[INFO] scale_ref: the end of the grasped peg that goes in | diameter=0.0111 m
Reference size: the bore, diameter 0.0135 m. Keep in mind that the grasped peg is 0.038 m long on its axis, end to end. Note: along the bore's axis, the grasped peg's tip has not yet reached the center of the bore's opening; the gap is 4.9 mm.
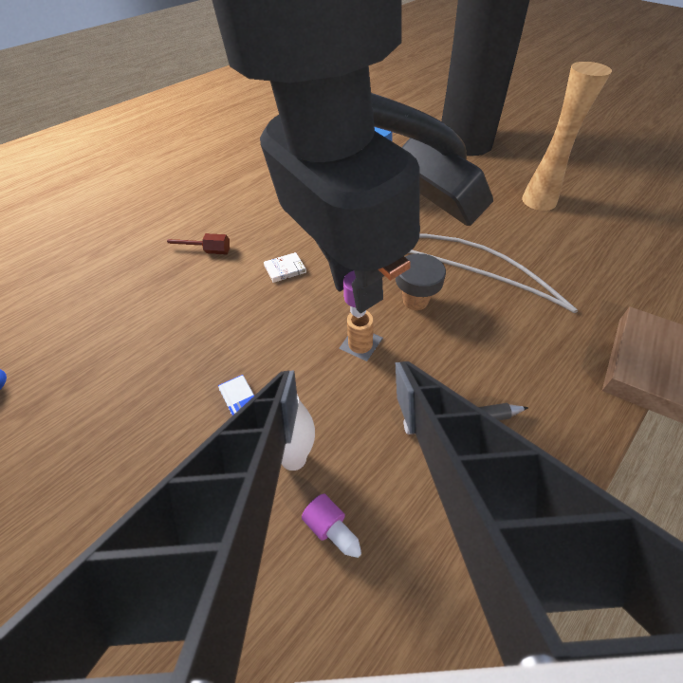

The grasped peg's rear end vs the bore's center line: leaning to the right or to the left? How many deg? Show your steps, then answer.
Tip at (358, 316)
10 mm back along its center line: (358, 307)
If it were straight, that would be at (358, 307)
The difference has a component of 0.1 px to the right
At about 1.41 px/mm, that's 0.1 / 1.41 = 0.1 mm
Its rear end leans asin(0.1 / 10) = 1° that way, so its tip points to the left
So: right, 1°
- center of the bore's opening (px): (360, 319)
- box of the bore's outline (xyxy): [351, 312, 369, 326]
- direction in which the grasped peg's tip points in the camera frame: [0.04, 0.58, 0.82]
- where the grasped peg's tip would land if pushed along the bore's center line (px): (358, 320)
